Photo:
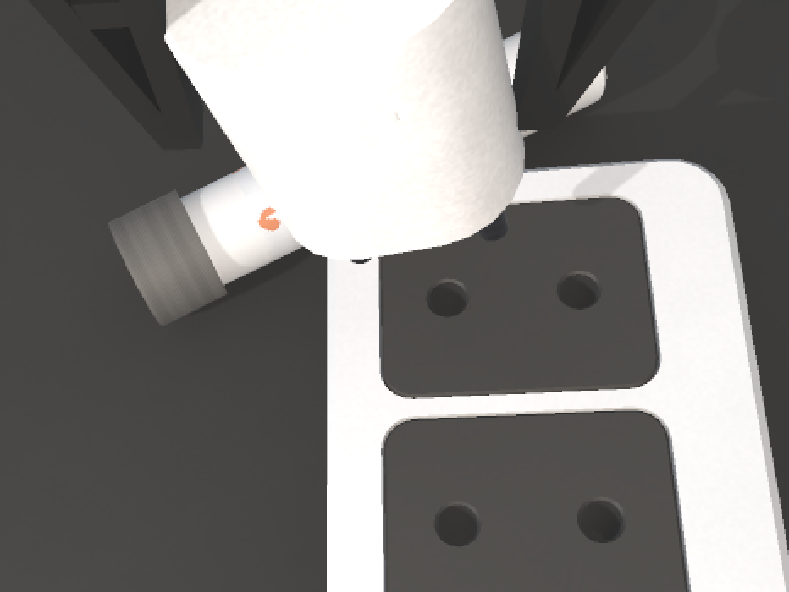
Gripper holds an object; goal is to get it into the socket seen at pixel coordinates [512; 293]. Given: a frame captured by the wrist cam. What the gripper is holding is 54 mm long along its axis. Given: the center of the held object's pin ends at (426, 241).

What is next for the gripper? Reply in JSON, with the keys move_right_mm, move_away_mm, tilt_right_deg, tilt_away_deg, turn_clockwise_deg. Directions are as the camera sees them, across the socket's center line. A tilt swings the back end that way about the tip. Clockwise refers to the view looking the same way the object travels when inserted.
{"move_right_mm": 12.3, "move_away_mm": -4.6, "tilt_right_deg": 10, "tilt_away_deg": 0, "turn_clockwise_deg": 1}

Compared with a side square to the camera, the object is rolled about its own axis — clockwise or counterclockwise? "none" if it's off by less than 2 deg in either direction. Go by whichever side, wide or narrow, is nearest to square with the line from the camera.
Clockwise
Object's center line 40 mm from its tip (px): (349, 57)
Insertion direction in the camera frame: [0.15, 0.35, 0.92]
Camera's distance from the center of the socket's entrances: 14.9 cm
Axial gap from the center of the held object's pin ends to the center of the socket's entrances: 0.0080 m
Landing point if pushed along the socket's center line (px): (429, 268)
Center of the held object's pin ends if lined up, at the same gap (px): (514, 267)
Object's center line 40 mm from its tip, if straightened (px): (410, 49)
